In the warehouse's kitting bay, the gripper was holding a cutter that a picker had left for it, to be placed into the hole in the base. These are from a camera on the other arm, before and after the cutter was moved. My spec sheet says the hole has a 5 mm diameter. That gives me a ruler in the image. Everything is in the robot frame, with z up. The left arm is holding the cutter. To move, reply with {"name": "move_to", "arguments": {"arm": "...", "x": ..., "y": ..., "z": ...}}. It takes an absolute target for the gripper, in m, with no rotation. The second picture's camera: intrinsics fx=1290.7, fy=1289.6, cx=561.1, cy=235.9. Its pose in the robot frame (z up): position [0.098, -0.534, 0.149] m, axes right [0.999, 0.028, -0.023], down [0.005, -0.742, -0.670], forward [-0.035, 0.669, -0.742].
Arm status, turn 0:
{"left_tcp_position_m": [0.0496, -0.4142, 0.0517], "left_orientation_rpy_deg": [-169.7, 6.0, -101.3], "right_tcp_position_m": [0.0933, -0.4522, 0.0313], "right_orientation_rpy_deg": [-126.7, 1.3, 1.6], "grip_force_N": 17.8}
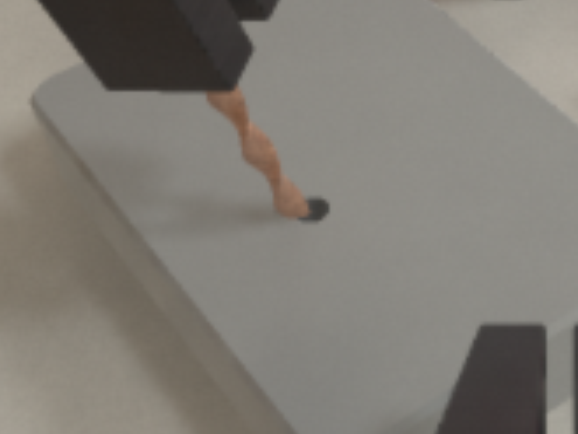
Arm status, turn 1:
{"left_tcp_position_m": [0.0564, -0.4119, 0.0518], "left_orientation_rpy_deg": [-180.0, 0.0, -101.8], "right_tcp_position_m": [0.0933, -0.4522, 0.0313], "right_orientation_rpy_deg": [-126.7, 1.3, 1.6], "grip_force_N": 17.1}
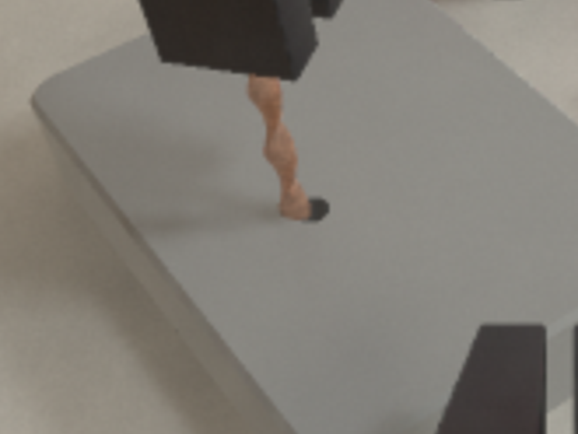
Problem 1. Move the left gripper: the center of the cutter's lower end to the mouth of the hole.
{"name": "move_to", "arguments": {"arm": "left", "x": 0.0585, "y": -0.4108, "z": 0.0516}}
